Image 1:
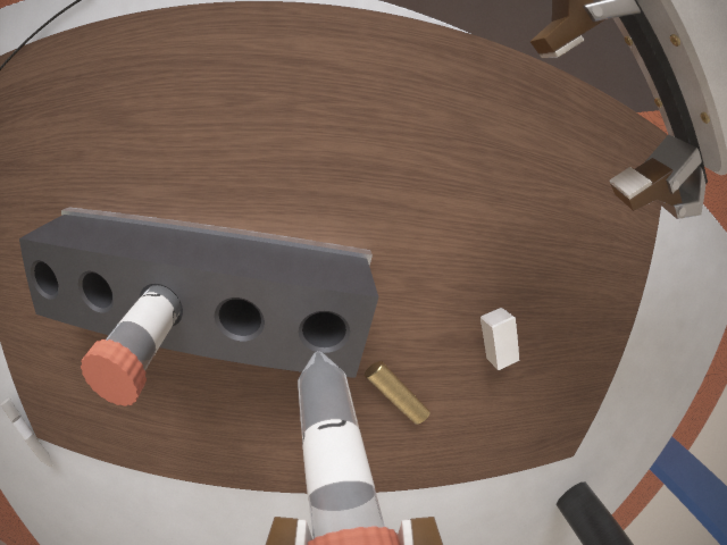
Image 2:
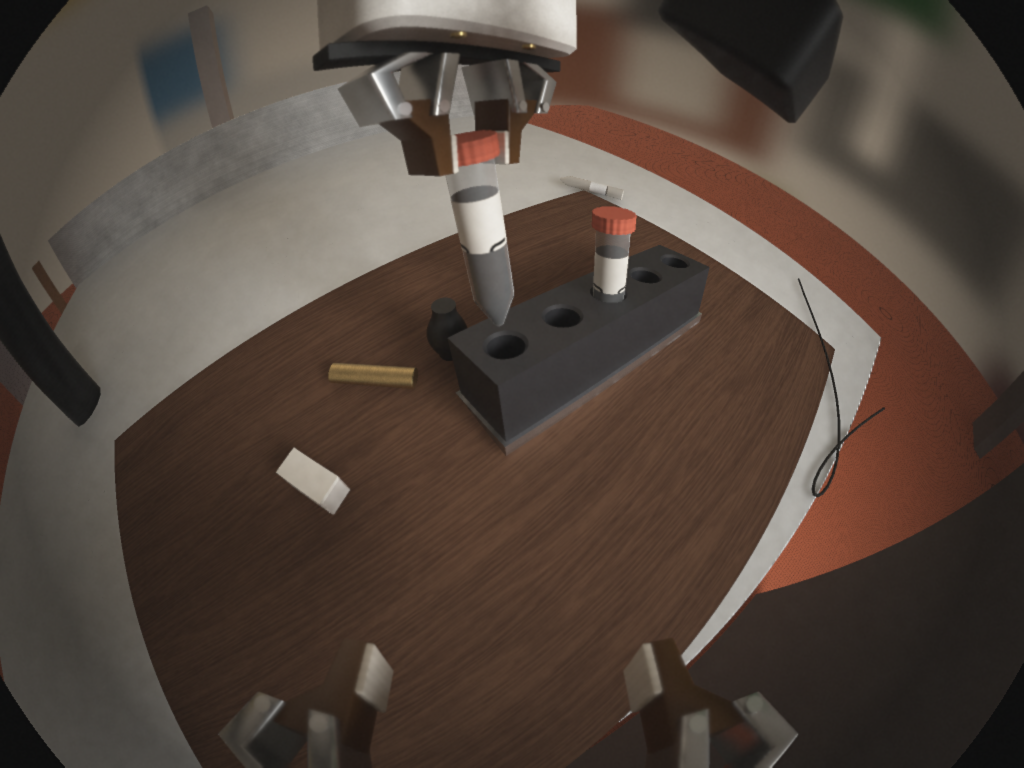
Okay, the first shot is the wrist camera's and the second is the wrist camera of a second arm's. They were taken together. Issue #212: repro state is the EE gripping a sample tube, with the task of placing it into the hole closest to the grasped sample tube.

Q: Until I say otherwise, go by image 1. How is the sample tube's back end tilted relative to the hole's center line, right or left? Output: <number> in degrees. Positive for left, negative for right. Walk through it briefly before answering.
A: Leading end at (318, 355)
50 mm back along its center line: (332, 441)
If it were straight, that would be at (318, 444)
The difference has a component of 13.2 px right
At about 2.87 px/mm, that's 13.2 / 2.87 = 4.6 mm
Its back end leans asin(4.6 / 50) = 5° that way, so its leading end points left
=> -5
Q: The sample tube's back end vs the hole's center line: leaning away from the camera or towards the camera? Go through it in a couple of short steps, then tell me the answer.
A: If it were straight, the sample tube would be seen about 40° from end-on
It's seen about 38° from end-on
Its back end leans 40 - 38 = 2° towards the camera, so its leading end points away from the camera
=> towards
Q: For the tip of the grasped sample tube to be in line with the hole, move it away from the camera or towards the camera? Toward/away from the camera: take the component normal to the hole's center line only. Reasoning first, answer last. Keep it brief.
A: Image 1: leading end at (318, 355), hole at (324, 332)
Image 2: leading end at (499, 323), hole at (505, 344)
Let g be the gap along the axis, d the offset away from image 1's camera, and s the offset to the right in image 1
s ≈ -2.8 mm
In image 1 it looks 10.7 mm out along the axis: 0.59 g + 0.81 d + 0.01 s = 10.7
In image 2 it looks -2.2 mm across the axis (right is positive): -0.65 d - 0.76 s = -2.2
Solving: g = 9.0 mm, d = 6.7 mm
=> towards
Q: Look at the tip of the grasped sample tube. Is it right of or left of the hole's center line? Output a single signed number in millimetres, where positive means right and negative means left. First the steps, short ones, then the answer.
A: Leading end at (318, 355), hole at (324, 332)
Gap along the axis ≈ 9.3 mm
Pushed straight in, it lands at (318, 343)
Its miss has a component of 5.8 px left
Scale that way ≈ 2.08 px/mm
Offset = 5.8 / 2.08 = 2.8 mm
=> -2.8
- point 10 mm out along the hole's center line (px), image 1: (324, 345)
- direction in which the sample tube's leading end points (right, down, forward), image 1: [-0.18, -0.41, 0.89]
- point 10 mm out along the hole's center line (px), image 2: (503, 329)
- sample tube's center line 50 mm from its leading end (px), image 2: (483, 239)
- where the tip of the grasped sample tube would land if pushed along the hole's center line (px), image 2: (500, 337)
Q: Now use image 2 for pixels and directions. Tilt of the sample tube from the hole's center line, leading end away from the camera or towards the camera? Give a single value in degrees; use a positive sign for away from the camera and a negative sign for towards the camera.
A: 5
